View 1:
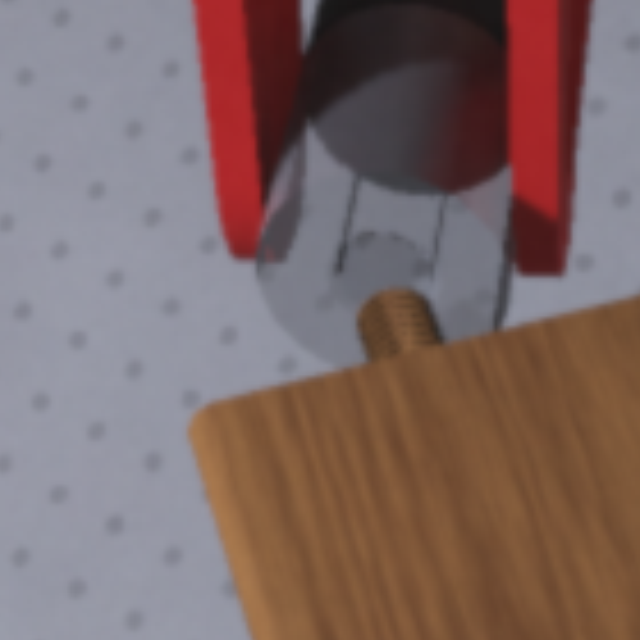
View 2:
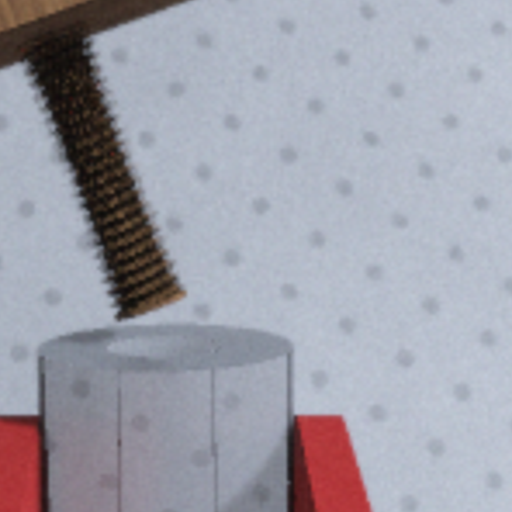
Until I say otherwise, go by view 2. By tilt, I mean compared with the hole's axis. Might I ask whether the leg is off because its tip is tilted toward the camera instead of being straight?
Yes
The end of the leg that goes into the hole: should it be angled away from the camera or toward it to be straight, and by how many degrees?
Away from the camera, 4.6°
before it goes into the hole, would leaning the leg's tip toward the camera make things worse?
yes
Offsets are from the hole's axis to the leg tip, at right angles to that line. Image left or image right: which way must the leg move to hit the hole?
Image right
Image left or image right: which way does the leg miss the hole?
Image left
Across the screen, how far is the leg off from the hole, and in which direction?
1.0 mm to the left
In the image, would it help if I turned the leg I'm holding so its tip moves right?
No
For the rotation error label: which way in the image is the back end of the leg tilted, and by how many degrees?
Left, 19.1°
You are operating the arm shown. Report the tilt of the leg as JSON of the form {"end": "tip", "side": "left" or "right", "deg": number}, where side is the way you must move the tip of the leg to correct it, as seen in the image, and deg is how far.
{"end": "tip", "side": "left", "deg": 19.1}
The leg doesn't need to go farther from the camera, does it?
No, it doesn't.
